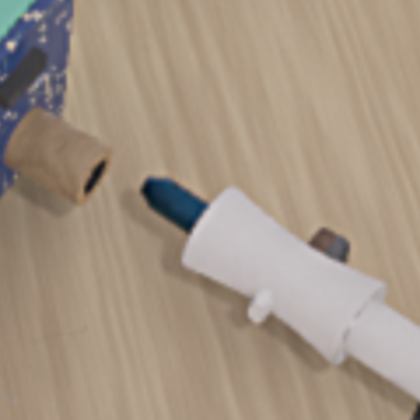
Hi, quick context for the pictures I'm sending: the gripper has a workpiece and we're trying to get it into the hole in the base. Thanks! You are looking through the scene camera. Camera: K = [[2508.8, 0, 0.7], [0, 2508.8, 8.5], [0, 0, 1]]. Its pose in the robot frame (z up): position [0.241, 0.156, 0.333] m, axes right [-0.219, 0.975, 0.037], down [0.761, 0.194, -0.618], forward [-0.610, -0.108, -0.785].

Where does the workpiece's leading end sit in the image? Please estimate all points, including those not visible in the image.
(145, 183)
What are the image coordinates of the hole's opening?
(94, 177)
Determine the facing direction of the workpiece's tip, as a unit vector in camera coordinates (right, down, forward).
[-0.79, -0.50, 0.36]
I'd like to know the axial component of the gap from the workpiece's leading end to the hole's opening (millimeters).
6.5 mm
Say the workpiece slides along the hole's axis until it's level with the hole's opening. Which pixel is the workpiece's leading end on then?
(110, 164)
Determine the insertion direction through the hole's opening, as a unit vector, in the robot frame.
[-0.37, -0.93, 0.00]
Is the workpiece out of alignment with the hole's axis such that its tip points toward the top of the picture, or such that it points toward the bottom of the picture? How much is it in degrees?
Up, 3.5°
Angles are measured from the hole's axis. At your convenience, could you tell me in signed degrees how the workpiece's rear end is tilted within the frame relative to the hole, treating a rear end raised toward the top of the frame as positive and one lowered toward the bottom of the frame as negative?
-3.5°
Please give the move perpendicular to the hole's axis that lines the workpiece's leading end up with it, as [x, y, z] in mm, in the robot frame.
[4.7, -1.8, 2.4]
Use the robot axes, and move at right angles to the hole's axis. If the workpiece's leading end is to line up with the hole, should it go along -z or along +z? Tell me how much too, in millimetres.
+z, 2.4 mm
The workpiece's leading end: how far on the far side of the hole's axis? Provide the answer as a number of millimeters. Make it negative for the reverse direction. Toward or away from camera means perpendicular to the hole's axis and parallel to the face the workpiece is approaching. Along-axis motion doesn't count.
4.7
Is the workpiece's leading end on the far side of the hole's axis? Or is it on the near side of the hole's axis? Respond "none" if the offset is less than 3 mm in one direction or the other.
Far side
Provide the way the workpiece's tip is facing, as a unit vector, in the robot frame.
[-0.43, -0.90, 0.00]
